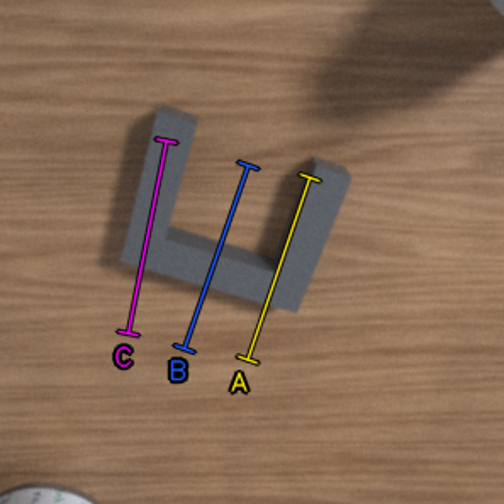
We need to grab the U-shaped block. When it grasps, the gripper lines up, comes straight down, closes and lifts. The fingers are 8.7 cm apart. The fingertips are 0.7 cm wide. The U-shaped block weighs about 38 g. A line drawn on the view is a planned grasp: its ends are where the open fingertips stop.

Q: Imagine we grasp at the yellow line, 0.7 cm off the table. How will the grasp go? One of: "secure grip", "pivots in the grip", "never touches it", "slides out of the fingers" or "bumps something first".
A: bumps something first
